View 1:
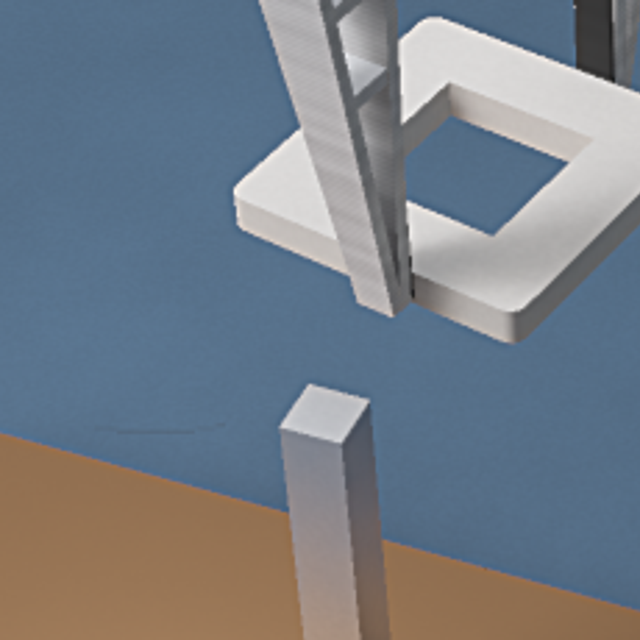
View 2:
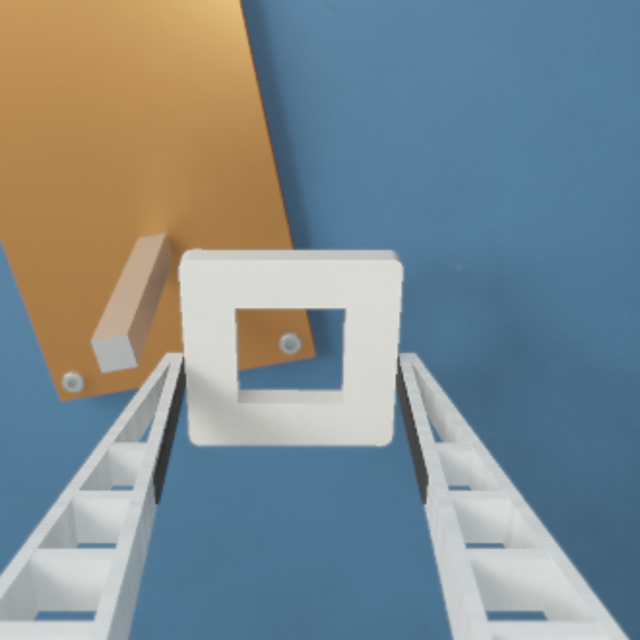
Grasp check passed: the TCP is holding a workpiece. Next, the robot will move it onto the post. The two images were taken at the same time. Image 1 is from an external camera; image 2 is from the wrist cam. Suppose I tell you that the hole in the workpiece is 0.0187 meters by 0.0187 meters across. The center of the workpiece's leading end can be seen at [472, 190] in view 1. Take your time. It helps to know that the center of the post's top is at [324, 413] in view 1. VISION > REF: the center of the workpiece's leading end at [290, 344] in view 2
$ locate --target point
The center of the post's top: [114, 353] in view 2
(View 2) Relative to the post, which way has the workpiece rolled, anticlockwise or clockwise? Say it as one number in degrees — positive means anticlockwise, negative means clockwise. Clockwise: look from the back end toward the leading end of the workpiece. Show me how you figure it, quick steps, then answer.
Across its leading end, its midline runs from [187, 344] to [394, 345]
Matched to the post, that would run from [190, 362] to [393, 327]
So it's rolled about 11° clockwise
=> -11
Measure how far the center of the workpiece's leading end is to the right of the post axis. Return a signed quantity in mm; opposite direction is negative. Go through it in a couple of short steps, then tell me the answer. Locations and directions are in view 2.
Leading end at [290, 344], post at [114, 353]
Gap along the axis ≈ 4.6 mm
Pushed straight on, it lands at [290, 332]
Its miss has a component of 168.9 px to the right
Scale that way ≈ 5.52 px/mm
Offset = 168.9 / 5.52 = 30.6 mm
=> 30.6
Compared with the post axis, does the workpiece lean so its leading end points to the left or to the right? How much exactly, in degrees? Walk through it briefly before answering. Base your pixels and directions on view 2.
Leading end at [290, 344]
10 mm back along its center line: [290, 374]
If it were straight, that would be at [291, 374]
The difference has a component of 0.3 px to the left
At about 6.03 px/mm, that's 0.3 / 6.03 = 0.0 mm
Its back end leans asin(0.0 / 10) = 0° that way
=> 0°
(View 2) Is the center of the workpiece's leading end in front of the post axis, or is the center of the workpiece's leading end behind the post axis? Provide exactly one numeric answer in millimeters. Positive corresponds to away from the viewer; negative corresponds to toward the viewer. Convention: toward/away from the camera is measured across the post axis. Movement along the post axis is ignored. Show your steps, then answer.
View 2: leading end at [290, 344], post at [114, 353]
View 1: leading end at [472, 190], post at [324, 413]
Let g be the gap along the axis, d the offset away from view 2's camera, and s the offset to the right in view 2
s ≈ 30.6 mm
In view 2 it looks -12.0 mm out along the axis: 0.52 g + 0.84 d - 0.16 s = -12.0
In view 1 it looks 21.7 mm out along the axis: 0.74 g - 0.54 d + 0.4 s = 21.7
Solving: g = 4.6 mm, d = -11.3 mm
=> -11.3
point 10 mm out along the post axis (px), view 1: [317, 338]
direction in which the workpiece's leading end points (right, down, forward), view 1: [0.06, 0.68, 0.73]
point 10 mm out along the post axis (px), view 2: [103, 382]
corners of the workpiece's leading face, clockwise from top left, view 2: [181, 248], [400, 249], [389, 431], [193, 430]
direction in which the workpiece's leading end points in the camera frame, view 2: [0.00, -0.42, 0.91]
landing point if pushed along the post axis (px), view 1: [474, 224]
